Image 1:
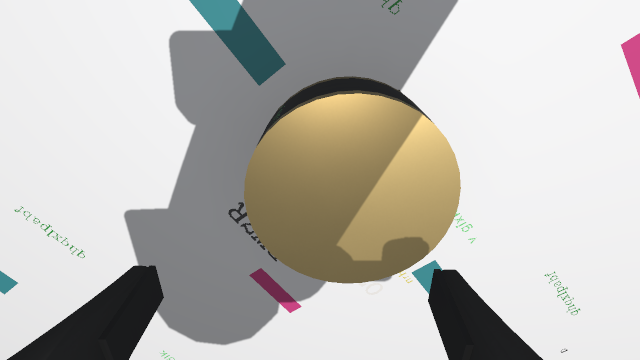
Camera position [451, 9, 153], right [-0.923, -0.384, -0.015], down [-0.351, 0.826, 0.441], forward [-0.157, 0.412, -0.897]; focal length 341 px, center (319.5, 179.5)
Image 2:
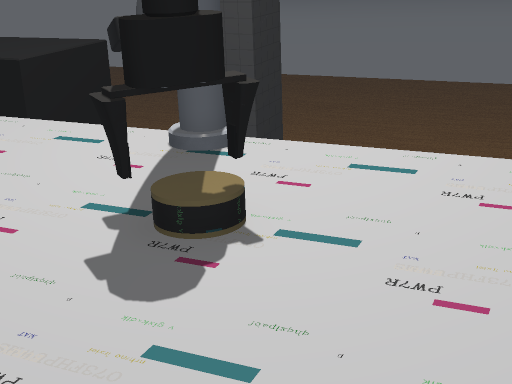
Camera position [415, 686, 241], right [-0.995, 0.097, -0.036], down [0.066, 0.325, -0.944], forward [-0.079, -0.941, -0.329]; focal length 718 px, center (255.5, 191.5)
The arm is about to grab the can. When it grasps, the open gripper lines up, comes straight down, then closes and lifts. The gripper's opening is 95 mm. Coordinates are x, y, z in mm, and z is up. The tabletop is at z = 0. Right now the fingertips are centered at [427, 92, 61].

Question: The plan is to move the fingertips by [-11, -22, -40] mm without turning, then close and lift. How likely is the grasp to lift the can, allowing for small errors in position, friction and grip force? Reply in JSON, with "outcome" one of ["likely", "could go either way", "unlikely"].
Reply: {"outcome": "likely"}

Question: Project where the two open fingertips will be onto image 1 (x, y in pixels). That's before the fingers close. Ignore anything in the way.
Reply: [234, 189] and [453, 191]

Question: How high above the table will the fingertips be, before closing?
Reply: 21 mm
